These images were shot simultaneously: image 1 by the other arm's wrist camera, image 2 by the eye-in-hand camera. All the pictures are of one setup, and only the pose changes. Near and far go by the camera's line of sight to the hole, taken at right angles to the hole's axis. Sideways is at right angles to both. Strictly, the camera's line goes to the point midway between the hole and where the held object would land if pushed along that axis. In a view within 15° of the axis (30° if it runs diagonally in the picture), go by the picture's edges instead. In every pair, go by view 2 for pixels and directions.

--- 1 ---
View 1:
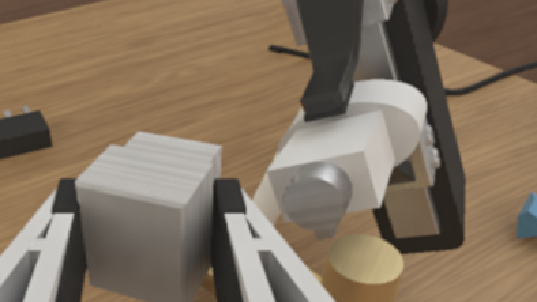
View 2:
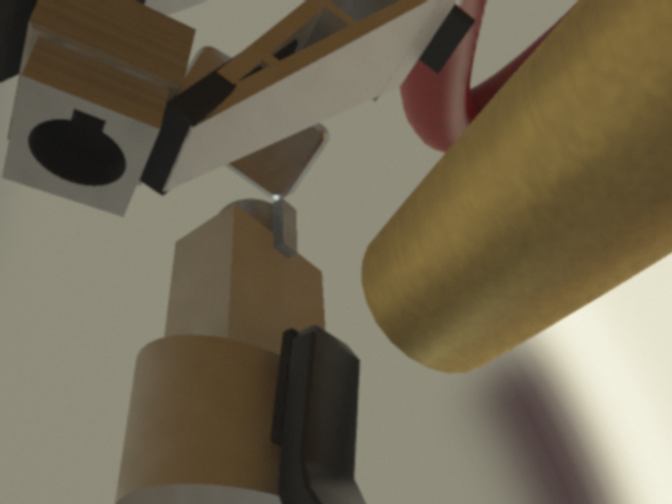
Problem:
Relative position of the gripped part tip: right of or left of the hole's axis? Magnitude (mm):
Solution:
27.4 mm right
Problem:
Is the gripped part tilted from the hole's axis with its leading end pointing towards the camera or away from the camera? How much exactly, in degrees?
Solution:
6.4° away
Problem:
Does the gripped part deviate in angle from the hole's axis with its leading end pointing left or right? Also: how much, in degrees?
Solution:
2.9° left

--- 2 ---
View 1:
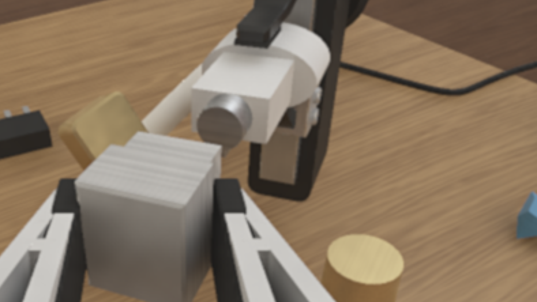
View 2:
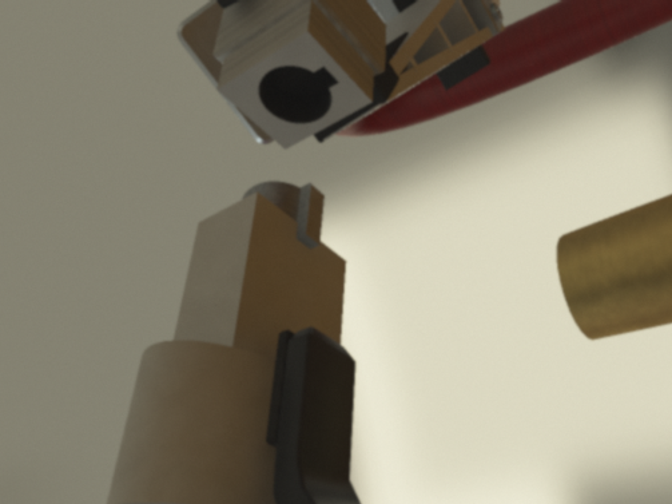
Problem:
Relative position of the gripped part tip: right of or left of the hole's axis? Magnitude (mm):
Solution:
0.0 mm
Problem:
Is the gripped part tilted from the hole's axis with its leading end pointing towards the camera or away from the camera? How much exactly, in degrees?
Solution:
0.0°
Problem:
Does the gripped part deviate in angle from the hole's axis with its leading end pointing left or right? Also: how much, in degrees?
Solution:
0.0°

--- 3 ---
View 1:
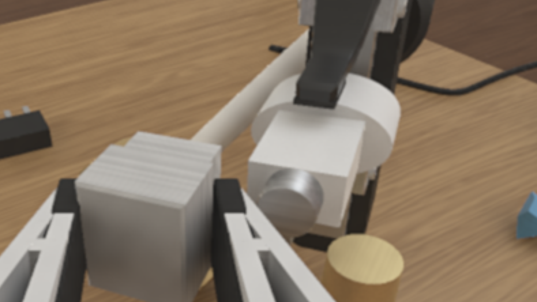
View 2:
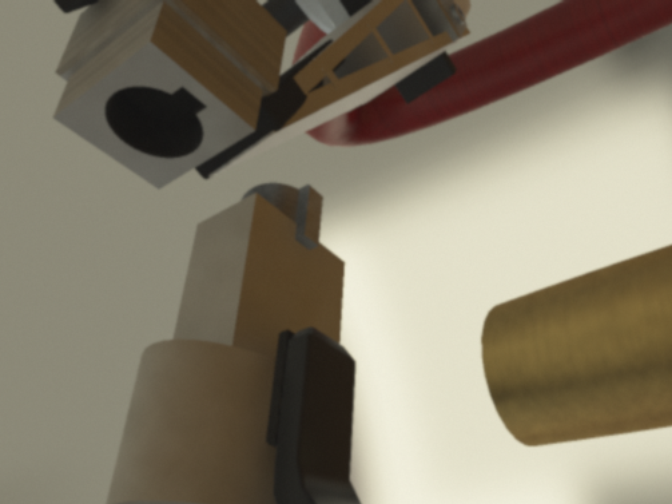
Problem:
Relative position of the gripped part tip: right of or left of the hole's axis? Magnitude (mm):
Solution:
20.2 mm right
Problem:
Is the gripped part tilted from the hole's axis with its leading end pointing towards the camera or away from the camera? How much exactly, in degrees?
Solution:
0.5° away
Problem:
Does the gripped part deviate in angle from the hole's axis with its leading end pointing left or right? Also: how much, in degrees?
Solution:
0.4° left
